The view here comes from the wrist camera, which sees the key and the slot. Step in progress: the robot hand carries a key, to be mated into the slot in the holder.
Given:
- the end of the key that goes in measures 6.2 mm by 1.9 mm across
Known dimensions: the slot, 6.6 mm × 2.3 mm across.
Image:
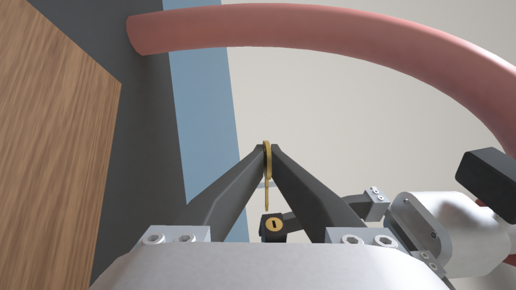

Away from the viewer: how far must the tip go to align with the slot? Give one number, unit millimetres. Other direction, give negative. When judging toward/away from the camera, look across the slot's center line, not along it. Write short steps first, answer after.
Tip at (266, 210), slot at (274, 224)
Gap along the axis ≈ 6.2 mm
Pushed straight in, it lands at (266, 216)
Its miss has a component of 7.1 px away from the viewer
Scale that way ≈ 1.1 px/mm
Offset = 7.1 / 1.1 = 6.5 mm
Final answer: -6.5
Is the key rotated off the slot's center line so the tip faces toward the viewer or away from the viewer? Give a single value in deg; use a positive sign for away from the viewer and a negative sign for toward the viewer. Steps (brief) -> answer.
Tip at (266, 210)
50 mm back along its center line: (266, 144)
If it were straight, that would be at (269, 154)
The difference has a component of 13.3 px away from the viewer
At about 0.87 px/mm, that's 13.3 / 0.87 = 15.3 mm
Its back end leans asin(15.3 / 50) = 18° that way, so its tip points toward the viewer
Final answer: -18
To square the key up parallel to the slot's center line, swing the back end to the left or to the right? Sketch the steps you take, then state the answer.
Tip at (266, 210)
50 mm back along its center line: (266, 144)
If it were straight, that would be at (269, 154)
The difference has a component of 3.8 px to the left
At about 1.55 px/mm, that's 3.8 / 1.55 = 2.5 mm
Its back end leans asin(2.5 / 50) = 3° that way, so its tip points to the right
Final answer: Right
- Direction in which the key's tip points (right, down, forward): [0.01, 0.97, 0.26]
